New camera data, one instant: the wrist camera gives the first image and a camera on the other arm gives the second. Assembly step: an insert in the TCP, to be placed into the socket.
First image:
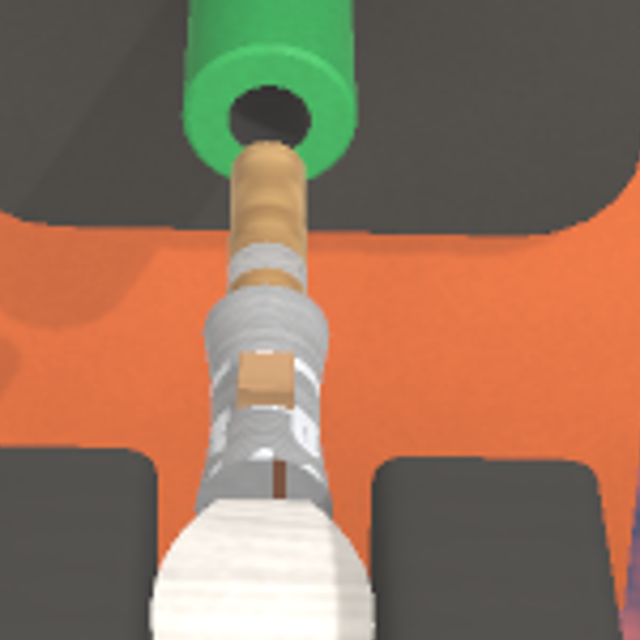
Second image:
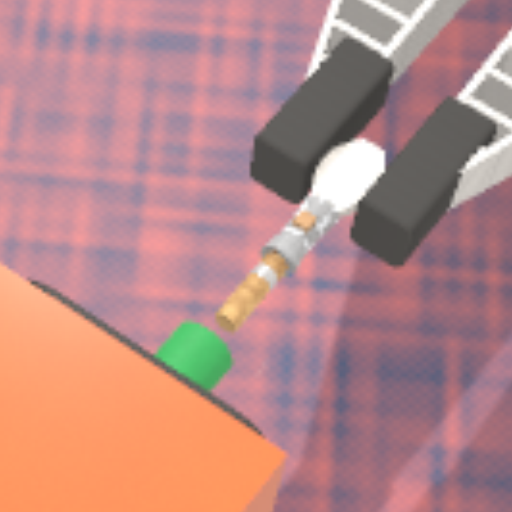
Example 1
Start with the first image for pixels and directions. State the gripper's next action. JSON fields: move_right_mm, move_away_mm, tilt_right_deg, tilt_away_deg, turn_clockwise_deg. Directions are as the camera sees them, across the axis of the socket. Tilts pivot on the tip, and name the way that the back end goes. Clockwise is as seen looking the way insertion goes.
{"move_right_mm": 0.0, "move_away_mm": 0.0, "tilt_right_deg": 0, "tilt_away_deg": 0, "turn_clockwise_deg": 0}
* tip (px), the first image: [268, 170]
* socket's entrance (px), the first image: [269, 120]
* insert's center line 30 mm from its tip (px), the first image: [263, 532]
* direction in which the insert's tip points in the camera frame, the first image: [0.05, -0.47, 0.88]
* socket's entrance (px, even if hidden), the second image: [206, 344]
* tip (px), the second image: [225, 323]
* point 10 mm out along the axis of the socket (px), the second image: [242, 303]
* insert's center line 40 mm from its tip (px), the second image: [358, 166]
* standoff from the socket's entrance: 5.2 mm
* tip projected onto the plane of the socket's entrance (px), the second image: [206, 344]
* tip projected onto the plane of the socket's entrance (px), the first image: [269, 120]
